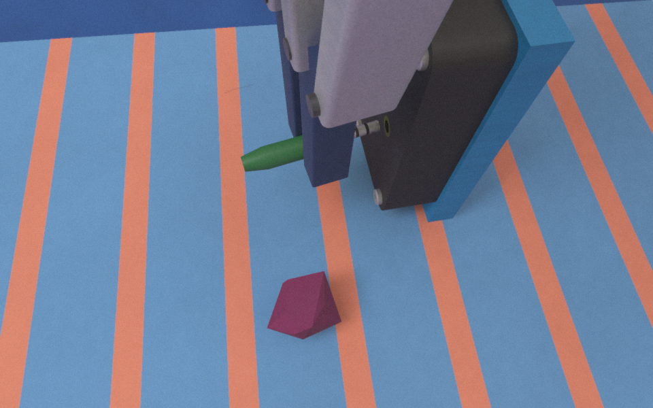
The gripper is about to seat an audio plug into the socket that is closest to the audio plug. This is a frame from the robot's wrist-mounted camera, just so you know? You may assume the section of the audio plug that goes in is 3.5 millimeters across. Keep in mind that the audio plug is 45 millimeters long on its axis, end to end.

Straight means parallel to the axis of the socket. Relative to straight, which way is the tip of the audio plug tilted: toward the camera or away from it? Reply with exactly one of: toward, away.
away
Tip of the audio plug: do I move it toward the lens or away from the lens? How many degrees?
Toward the lens, 3.4°
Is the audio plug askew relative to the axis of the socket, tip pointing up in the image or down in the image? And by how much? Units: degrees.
Up, 7.6 degrees
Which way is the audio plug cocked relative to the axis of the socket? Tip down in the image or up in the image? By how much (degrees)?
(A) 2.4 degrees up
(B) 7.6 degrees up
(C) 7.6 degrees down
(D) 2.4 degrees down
B
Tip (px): [379, 125]
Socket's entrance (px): [387, 126]
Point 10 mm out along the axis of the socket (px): [356, 130]
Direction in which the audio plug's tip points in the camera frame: [0.94, -0.29, 0.15]
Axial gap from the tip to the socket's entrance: 2 mm
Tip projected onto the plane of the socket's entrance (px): [386, 124]
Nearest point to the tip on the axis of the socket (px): [380, 127]
